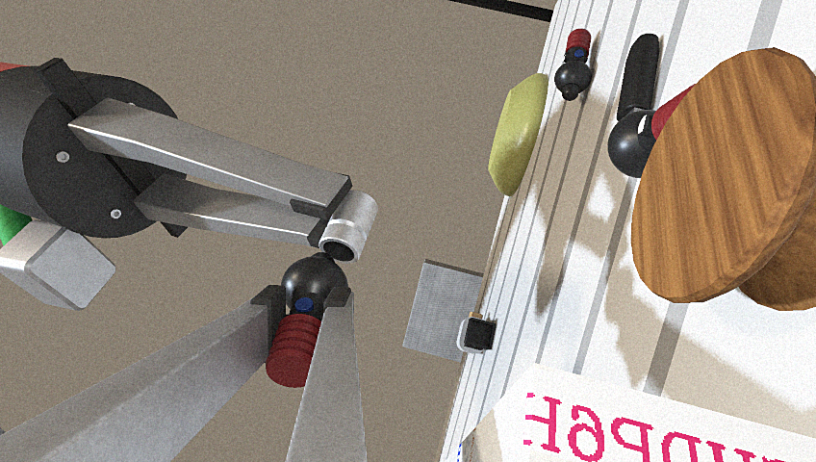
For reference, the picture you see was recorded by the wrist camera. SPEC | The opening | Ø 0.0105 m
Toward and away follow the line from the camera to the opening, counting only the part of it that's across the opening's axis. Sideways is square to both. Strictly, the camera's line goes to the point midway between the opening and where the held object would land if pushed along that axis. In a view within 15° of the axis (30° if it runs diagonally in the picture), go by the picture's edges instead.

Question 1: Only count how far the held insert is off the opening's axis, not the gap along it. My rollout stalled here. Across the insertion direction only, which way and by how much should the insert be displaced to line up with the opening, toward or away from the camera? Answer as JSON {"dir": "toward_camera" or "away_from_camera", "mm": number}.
{"dir": "toward_camera", "mm": 7.3}

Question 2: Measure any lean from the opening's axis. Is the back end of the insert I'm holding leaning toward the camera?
Yes.

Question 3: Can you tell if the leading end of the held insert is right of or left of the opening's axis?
left

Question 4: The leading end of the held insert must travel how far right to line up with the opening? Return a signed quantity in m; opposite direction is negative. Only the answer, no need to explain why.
+0.0037

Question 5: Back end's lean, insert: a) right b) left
a

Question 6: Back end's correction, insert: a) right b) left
b

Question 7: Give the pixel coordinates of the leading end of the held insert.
(322, 260)

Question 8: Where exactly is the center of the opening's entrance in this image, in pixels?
(338, 251)

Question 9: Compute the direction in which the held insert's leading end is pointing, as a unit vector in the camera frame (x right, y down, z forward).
[0.01, -0.57, 0.82]

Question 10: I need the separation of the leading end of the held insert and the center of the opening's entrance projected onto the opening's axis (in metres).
0.0016 m

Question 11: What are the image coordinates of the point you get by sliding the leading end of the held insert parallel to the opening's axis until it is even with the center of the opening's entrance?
(324, 257)
